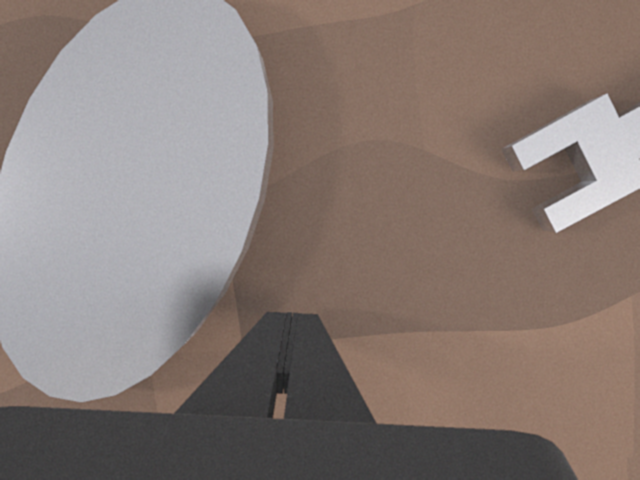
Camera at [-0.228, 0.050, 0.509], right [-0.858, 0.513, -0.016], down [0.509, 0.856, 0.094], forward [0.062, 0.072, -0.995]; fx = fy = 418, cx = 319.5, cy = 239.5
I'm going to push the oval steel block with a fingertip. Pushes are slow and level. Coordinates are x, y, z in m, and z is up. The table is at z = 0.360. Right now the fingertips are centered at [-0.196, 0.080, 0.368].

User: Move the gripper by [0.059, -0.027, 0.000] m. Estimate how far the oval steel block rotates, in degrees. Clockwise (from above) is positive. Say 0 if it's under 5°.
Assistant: 24
